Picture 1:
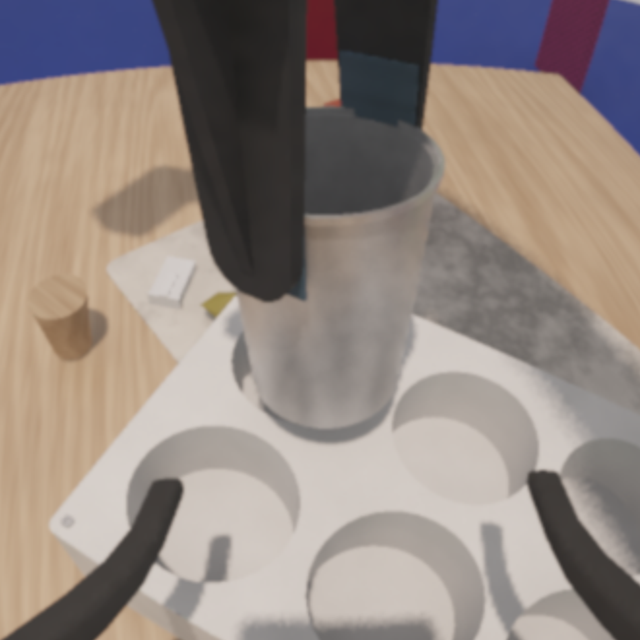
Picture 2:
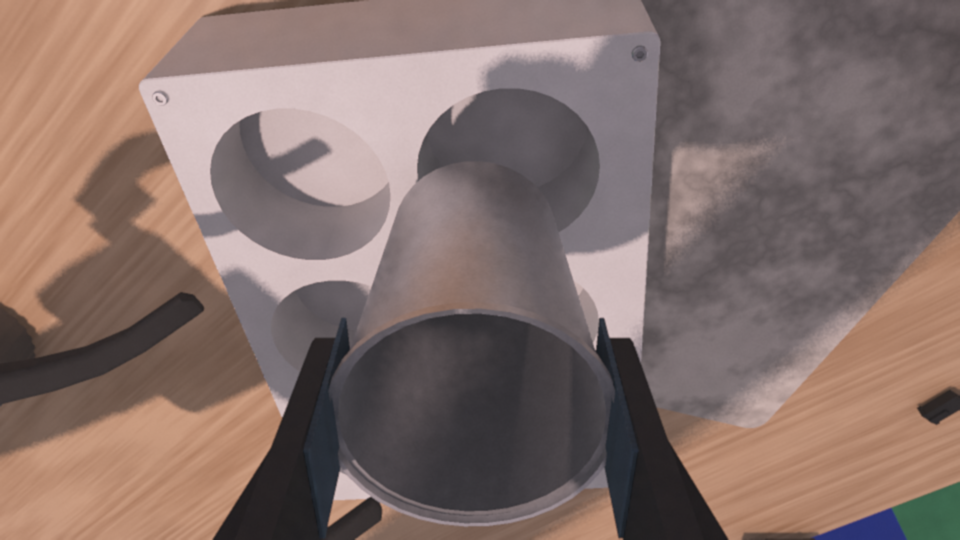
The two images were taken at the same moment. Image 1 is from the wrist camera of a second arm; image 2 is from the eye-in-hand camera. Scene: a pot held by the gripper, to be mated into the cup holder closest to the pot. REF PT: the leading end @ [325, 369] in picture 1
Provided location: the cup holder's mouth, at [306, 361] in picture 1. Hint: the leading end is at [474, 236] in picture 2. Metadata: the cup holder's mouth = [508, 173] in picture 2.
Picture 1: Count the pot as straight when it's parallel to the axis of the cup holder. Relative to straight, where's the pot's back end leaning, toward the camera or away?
It's leaning away from the camera.

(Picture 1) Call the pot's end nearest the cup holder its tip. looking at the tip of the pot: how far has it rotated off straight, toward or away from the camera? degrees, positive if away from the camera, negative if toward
-4°

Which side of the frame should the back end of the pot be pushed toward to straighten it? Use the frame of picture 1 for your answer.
Right

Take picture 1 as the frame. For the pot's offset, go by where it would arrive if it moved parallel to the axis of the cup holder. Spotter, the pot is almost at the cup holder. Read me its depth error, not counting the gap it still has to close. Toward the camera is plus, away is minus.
+14 mm

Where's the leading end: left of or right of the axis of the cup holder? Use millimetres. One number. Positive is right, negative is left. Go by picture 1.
7

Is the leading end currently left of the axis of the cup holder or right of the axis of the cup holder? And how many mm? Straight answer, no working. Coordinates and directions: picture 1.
right, 7 mm

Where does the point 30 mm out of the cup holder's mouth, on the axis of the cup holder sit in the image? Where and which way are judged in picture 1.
[313, 304]

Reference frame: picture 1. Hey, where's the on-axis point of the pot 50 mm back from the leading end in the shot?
[325, 247]

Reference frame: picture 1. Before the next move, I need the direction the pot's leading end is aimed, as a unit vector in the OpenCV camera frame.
[0.06, 0.72, 0.69]

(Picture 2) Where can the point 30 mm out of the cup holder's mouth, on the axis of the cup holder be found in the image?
[509, 232]

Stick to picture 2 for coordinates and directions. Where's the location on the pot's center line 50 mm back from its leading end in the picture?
[473, 339]

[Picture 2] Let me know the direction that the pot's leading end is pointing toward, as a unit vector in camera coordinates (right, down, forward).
[0.00, -0.53, 0.85]

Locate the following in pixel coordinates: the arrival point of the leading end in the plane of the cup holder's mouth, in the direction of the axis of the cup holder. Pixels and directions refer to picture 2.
[475, 208]

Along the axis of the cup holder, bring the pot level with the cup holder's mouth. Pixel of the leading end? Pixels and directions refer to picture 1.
[321, 395]

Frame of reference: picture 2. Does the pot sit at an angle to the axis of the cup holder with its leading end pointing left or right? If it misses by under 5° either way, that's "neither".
neither
